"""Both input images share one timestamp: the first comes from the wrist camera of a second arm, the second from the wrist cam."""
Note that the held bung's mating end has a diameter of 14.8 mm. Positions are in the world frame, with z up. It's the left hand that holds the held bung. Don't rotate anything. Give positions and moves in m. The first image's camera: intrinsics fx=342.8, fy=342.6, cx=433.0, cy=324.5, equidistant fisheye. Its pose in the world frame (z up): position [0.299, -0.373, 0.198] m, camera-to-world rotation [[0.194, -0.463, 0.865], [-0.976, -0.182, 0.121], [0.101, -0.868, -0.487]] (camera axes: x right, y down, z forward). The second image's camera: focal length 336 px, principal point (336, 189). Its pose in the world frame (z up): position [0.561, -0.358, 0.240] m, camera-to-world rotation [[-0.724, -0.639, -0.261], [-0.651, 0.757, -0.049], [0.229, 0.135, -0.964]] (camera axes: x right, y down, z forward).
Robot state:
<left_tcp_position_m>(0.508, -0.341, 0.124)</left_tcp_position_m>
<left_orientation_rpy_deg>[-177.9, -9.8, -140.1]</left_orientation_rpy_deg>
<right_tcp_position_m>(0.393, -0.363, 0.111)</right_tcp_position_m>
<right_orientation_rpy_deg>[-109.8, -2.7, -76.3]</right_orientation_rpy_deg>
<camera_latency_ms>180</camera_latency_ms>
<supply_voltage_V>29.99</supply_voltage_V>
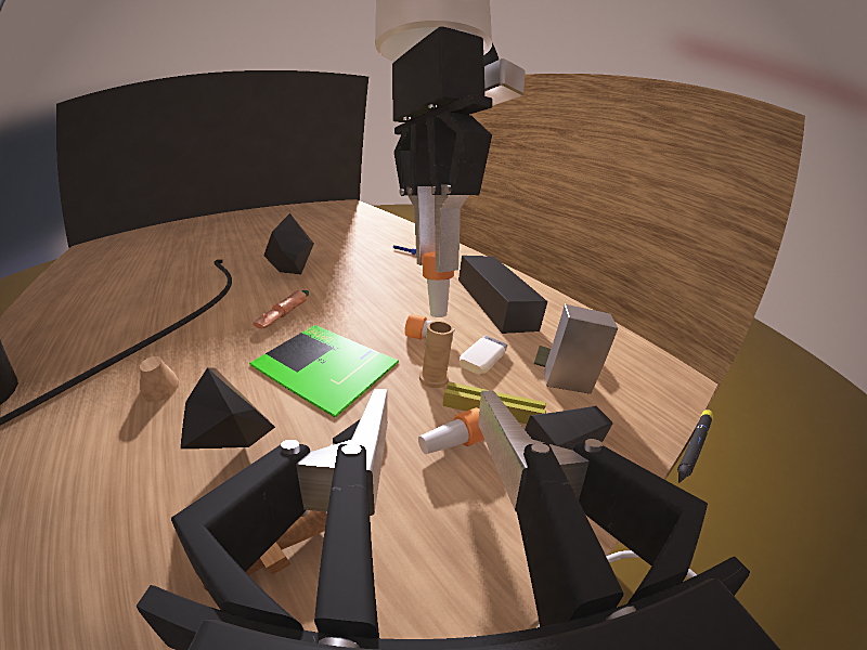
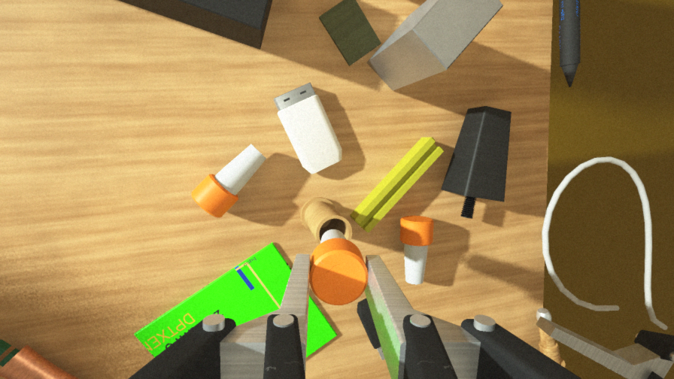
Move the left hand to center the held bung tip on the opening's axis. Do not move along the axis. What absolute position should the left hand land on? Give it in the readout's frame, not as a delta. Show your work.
Now at (0.508, -0.341, 0.124)
Move by (-0.001, -0.002, 0.000)
x: 0.508 - 0.001 = 0.507
y: -0.341 - 0.002 = -0.343
z: 0.124 + 0.000 = 0.124
So: (0.507, -0.343, 0.124)
